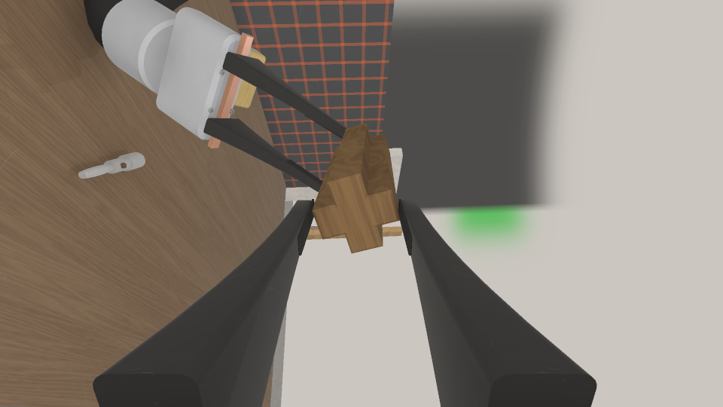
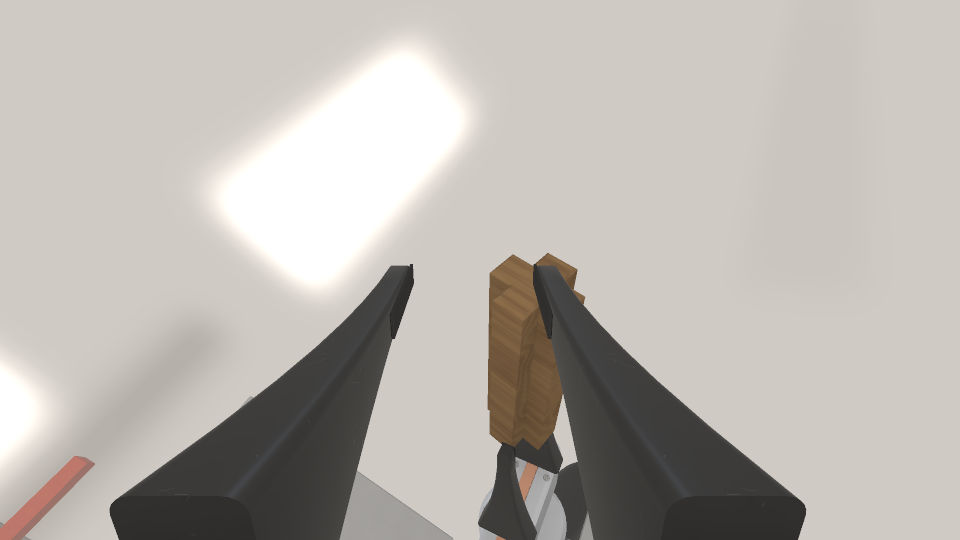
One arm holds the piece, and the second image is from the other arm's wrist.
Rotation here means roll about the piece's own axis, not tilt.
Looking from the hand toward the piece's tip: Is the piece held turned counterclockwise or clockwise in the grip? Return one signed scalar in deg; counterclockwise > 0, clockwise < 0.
16.4
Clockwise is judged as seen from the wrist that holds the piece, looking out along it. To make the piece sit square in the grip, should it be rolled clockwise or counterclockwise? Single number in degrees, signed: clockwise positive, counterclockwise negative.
16.4
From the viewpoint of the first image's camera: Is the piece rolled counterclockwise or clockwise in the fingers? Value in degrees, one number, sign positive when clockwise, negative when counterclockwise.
-16.4
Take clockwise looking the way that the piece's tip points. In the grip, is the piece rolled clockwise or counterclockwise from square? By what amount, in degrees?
16.4 degrees counterclockwise
